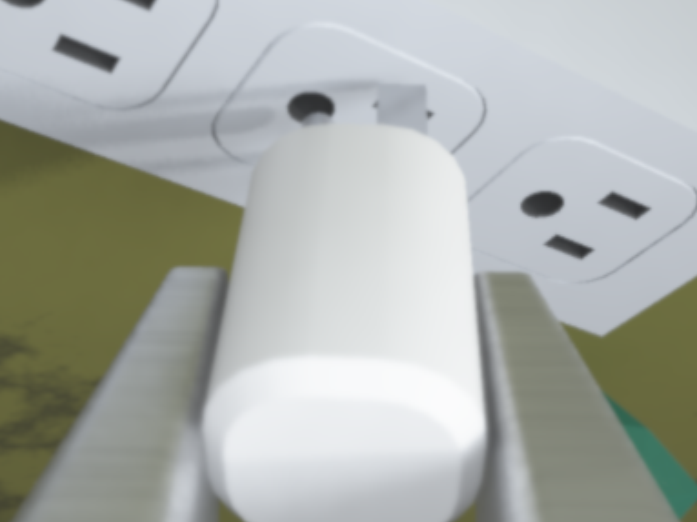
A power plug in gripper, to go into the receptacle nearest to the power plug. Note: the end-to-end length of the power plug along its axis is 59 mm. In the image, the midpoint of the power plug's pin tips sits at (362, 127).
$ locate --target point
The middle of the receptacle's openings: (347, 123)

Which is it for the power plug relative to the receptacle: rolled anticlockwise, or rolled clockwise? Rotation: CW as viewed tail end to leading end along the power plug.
anticlockwise

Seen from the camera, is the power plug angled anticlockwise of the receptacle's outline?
Yes

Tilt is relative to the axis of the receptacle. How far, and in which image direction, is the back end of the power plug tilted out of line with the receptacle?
3° to the left

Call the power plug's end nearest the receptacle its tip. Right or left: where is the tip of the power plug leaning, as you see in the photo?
right

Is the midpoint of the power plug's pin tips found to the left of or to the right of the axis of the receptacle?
right

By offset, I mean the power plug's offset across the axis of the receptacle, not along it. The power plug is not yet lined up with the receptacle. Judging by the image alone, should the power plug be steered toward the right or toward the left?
Toward the left

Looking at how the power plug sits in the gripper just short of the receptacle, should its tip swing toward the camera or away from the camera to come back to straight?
Its tip should swing 15° toward the camera.

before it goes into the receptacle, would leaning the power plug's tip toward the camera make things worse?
no

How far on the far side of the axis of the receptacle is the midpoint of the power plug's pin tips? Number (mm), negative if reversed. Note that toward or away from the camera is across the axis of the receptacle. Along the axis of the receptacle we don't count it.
-3
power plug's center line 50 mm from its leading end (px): (346, 400)
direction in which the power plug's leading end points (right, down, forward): [0.06, -0.61, 0.79]
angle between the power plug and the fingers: 17°
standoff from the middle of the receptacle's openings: 3 mm
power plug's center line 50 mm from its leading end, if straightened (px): (369, 473)
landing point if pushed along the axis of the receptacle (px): (361, 108)
